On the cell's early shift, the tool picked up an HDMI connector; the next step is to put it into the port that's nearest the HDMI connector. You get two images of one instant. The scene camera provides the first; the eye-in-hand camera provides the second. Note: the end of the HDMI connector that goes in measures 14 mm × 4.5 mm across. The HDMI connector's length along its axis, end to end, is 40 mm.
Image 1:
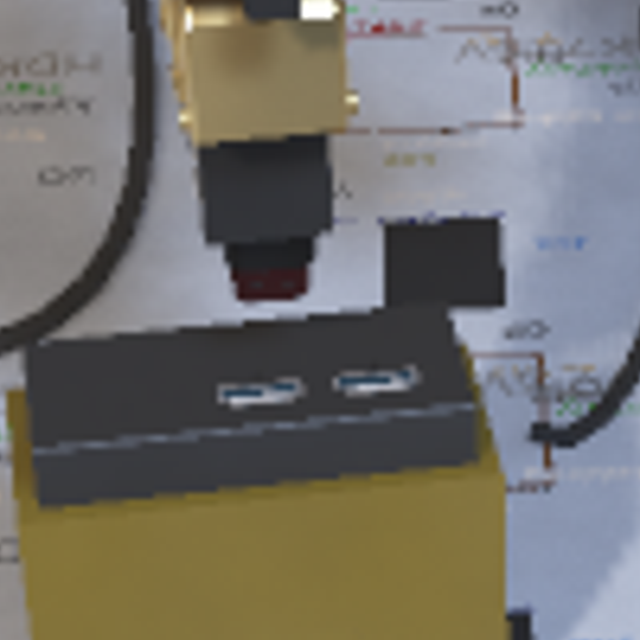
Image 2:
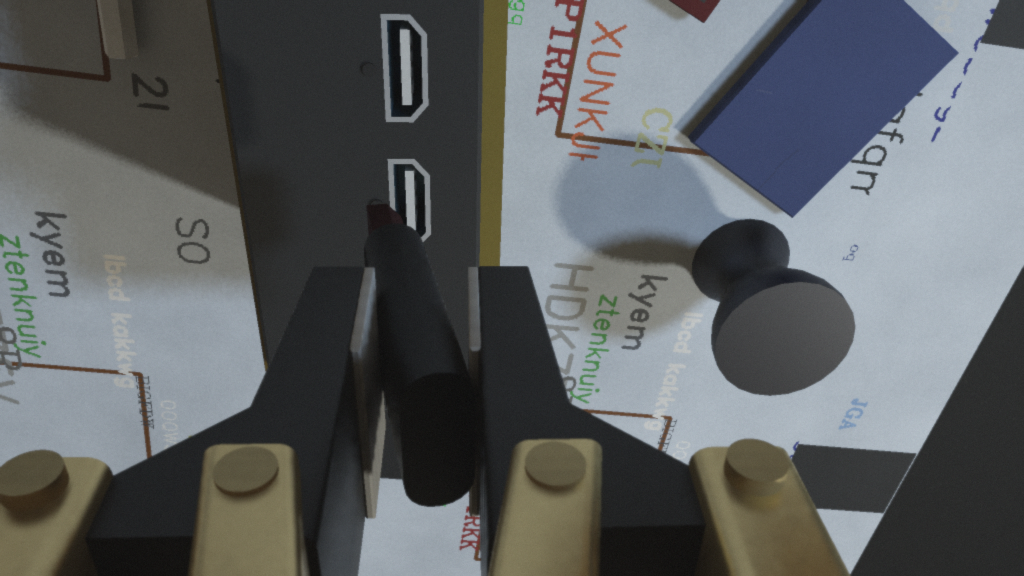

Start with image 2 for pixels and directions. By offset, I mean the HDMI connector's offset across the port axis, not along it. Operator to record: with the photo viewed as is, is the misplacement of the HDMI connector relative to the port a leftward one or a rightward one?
Leftward
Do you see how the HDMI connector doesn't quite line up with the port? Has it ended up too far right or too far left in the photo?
It's ended up too far left.
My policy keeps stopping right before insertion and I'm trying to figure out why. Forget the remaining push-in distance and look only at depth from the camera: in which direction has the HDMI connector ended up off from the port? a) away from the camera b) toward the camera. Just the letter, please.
b
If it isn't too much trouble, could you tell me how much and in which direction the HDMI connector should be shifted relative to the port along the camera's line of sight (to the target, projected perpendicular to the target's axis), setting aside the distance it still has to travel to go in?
3.1 mm away from the camera
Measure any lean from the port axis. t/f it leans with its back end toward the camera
true
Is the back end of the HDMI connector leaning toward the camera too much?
Yes
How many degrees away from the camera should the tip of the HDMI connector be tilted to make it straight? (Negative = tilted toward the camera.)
-3°
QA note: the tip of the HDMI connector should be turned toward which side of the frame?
Right
